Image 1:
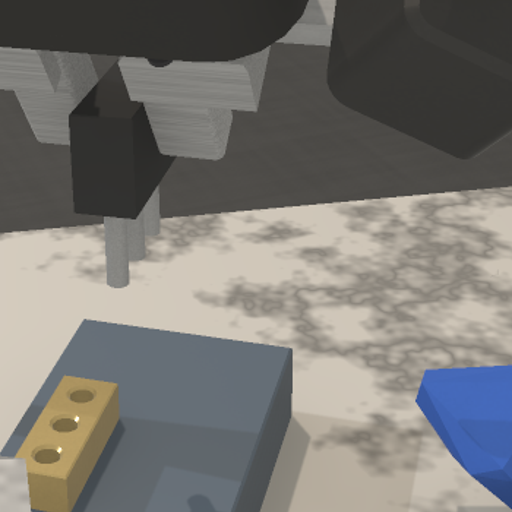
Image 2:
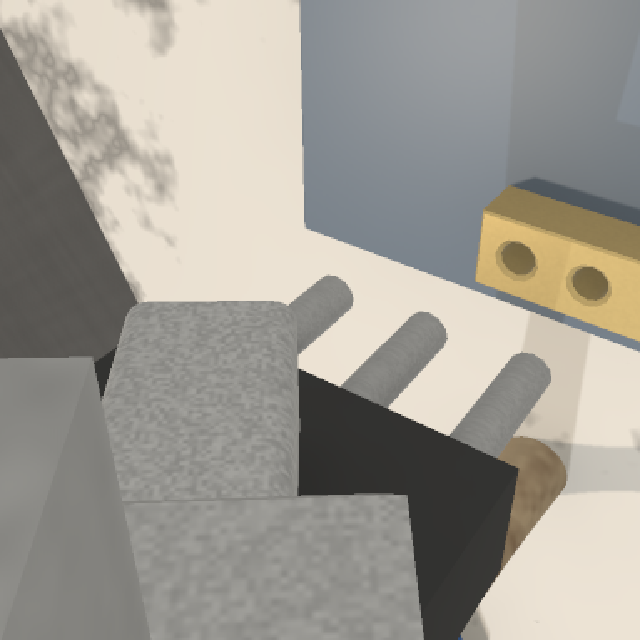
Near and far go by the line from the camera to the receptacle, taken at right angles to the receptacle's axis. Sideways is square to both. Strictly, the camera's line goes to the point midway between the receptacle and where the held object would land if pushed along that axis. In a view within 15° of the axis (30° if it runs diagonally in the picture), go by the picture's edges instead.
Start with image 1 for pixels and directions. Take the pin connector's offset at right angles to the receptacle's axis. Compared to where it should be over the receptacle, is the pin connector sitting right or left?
right

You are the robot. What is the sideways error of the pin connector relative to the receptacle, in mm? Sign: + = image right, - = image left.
+17.1 mm
